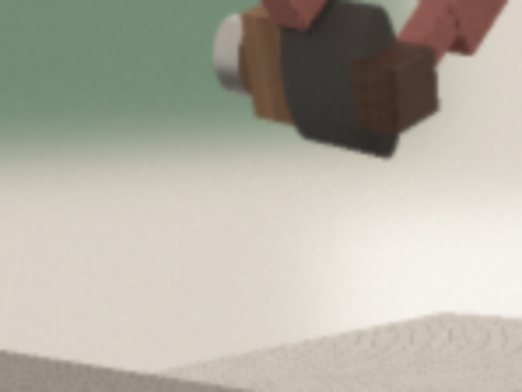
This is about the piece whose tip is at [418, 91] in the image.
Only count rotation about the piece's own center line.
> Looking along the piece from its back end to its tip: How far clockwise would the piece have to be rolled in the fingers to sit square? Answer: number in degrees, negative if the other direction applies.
28
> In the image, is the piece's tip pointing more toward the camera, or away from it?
Toward
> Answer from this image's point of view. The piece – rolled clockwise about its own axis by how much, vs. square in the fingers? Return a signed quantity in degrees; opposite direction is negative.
28
